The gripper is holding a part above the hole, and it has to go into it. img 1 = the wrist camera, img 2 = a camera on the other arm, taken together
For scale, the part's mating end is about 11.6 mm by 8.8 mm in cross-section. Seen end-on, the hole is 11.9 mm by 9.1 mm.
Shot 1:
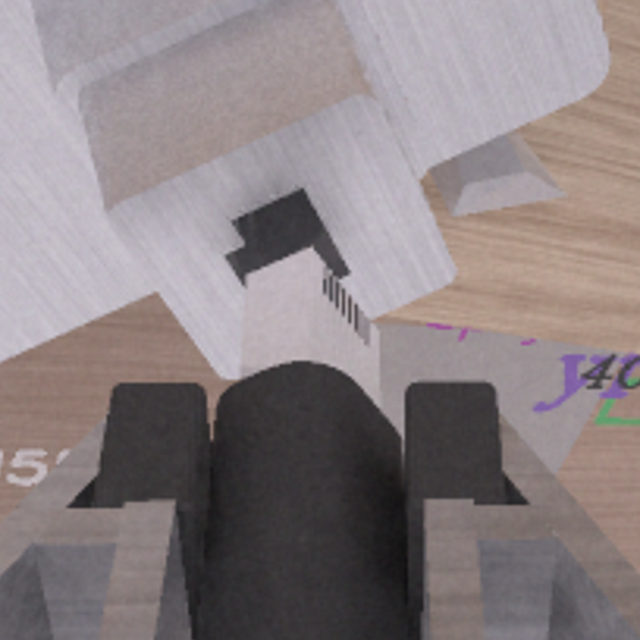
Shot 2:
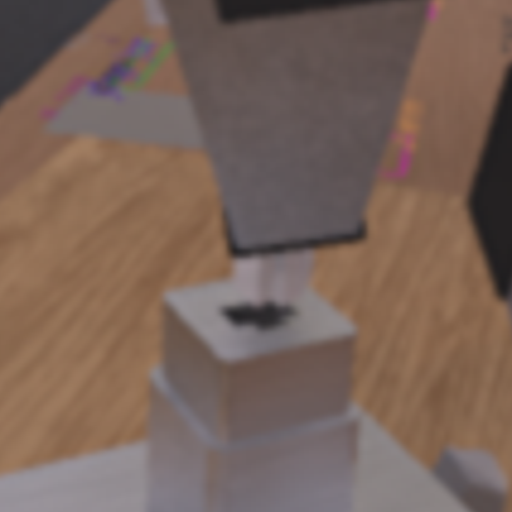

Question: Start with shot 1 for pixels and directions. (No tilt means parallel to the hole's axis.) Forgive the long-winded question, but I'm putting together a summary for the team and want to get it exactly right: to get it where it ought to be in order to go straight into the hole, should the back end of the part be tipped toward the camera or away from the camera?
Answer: Away
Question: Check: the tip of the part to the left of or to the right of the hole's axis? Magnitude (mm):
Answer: right, 0.3 mm
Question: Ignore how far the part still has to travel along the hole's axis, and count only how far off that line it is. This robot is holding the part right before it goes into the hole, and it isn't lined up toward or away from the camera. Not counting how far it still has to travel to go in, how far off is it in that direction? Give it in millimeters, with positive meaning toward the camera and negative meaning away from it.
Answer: -2.3 mm
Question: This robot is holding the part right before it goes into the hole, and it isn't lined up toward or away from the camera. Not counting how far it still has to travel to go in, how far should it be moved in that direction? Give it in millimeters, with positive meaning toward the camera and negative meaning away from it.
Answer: +2.3 mm
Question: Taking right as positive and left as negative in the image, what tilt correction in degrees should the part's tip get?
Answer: -14°
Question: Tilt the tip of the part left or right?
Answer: Left
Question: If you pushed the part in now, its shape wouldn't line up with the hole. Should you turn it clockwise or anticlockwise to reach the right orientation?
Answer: Turn it clockwise.
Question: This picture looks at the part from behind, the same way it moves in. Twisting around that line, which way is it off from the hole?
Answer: Counterclockwise.
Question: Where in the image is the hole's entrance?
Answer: [292, 247]
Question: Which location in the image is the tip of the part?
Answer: [314, 302]
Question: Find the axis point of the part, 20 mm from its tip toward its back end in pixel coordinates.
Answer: [310, 472]
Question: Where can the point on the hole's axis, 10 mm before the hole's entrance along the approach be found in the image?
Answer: [319, 326]
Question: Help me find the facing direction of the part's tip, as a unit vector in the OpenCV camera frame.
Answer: [-0.06, -0.78, 0.63]
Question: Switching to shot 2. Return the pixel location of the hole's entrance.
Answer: [258, 311]
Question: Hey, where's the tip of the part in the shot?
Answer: [272, 284]
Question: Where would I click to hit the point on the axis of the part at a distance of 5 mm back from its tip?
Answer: [273, 262]
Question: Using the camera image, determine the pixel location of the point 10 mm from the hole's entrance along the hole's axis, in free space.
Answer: [261, 259]
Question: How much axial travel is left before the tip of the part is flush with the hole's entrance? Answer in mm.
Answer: 4.9 mm
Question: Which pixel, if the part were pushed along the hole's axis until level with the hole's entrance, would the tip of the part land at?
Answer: [270, 309]
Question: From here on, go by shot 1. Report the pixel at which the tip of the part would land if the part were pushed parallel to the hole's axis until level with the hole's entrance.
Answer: [301, 264]
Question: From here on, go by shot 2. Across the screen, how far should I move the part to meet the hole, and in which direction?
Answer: 2.0 mm to the left
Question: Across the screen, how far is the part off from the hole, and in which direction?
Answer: 2.0 mm to the right
